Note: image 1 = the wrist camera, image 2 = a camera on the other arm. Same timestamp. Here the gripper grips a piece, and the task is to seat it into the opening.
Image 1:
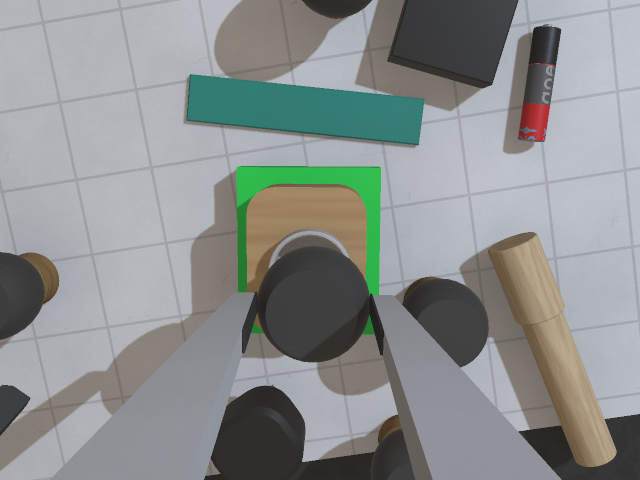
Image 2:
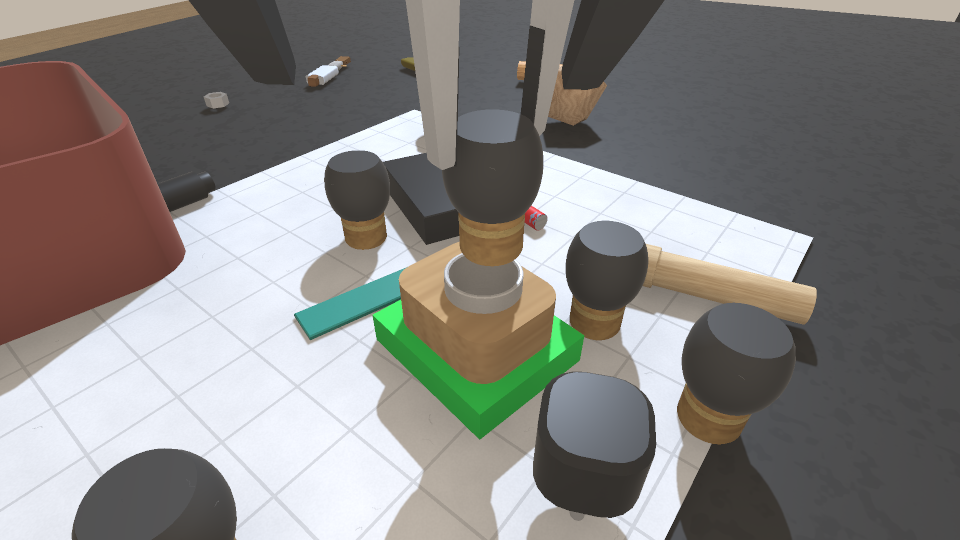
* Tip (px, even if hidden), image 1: (318, 279)
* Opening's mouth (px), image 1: (309, 272)
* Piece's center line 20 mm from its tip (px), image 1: (315, 292)
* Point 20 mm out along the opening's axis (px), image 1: (307, 284)
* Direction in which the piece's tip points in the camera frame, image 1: [0.04, -0.16, 0.99]
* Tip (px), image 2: (491, 247)
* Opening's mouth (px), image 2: (483, 271)
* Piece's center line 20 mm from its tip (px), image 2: (491, 200)
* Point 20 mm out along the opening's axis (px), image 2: (484, 227)
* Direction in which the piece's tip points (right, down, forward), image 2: [0.00, 0.77, 0.63]
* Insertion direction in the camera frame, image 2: [0.00, 0.79, 0.62]
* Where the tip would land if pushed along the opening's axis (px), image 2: (490, 268)
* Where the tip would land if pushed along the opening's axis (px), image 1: (319, 273)
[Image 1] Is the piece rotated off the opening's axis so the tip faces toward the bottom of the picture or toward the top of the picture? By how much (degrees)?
1° up
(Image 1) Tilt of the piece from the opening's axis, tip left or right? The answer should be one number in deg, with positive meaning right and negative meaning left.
1
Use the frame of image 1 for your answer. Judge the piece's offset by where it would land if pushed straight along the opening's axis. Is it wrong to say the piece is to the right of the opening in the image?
No
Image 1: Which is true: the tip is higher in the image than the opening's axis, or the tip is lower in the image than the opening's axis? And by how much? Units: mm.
0 mm
